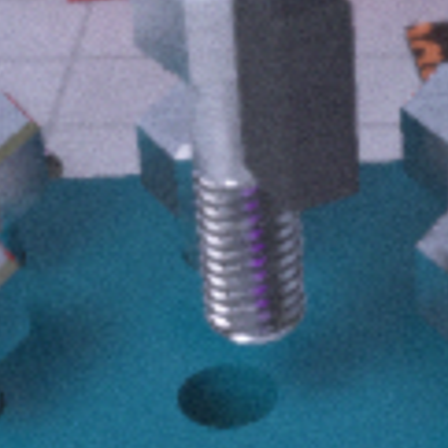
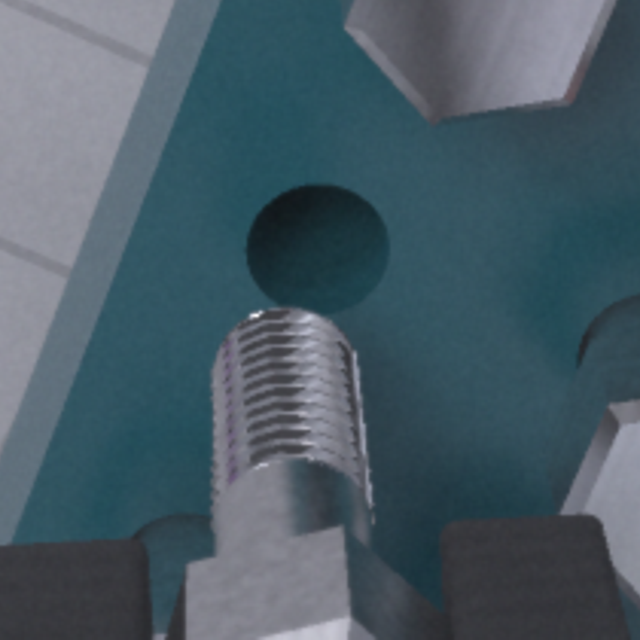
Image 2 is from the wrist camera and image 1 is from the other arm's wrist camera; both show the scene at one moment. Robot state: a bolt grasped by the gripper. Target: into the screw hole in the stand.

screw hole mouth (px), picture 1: (227, 395)
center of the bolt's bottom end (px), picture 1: (255, 315)
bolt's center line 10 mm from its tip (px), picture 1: (249, 230)
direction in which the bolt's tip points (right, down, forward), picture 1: [0.12, 0.81, 0.58]
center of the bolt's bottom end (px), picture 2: (284, 368)
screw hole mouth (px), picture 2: (317, 249)
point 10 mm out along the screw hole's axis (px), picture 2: (323, 322)
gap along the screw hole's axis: 11.3 mm
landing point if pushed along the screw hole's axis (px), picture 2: (280, 284)
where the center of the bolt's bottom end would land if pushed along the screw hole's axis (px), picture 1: (262, 404)
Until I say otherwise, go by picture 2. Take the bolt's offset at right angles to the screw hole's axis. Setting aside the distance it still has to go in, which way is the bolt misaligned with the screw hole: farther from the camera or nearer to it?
Farther
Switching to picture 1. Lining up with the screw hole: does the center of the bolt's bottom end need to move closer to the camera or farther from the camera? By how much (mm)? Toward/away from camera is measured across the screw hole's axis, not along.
1.8 mm farther
